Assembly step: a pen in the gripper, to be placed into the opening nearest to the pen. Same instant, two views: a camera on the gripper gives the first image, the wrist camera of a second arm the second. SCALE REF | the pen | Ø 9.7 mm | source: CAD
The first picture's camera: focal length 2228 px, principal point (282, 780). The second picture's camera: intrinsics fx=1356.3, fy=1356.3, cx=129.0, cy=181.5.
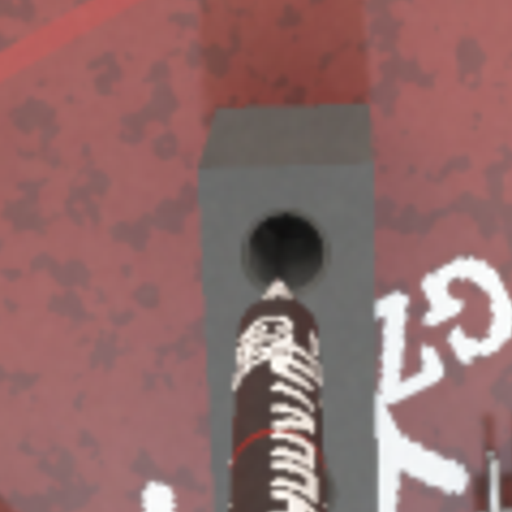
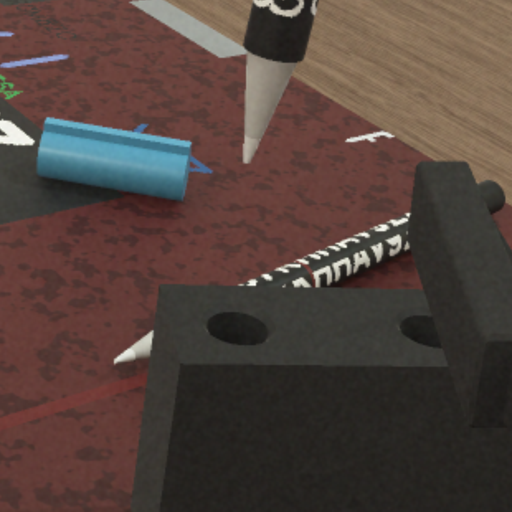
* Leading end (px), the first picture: (278, 284)
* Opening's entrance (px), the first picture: (285, 254)
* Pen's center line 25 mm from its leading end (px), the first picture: (278, 352)
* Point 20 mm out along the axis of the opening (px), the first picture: (281, 287)
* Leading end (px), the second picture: (246, 162)
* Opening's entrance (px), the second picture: (238, 324)
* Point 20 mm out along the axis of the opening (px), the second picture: (255, 222)
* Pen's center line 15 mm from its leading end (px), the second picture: (267, 75)
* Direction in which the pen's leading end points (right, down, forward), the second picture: [-0.18, 0.89, 0.42]
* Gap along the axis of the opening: 30.9 mm
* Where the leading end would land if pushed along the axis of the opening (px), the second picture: (221, 323)
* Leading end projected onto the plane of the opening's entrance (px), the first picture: (284, 232)
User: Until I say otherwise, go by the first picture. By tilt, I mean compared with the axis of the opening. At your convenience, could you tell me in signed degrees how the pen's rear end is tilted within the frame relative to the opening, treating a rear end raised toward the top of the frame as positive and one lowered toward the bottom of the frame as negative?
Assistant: -5°
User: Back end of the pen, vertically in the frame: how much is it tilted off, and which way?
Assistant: 5°, down
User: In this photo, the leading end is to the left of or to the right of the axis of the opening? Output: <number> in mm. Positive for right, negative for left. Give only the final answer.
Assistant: -0.1
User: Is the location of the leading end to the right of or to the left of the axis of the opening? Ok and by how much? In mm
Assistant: Left, 0.1 mm
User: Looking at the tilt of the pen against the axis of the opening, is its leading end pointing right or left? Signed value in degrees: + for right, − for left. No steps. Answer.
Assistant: -2
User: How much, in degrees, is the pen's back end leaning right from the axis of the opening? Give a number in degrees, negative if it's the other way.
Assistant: 2
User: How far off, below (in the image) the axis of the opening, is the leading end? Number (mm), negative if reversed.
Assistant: -3.0
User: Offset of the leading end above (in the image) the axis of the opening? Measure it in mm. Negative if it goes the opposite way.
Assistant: 3.0
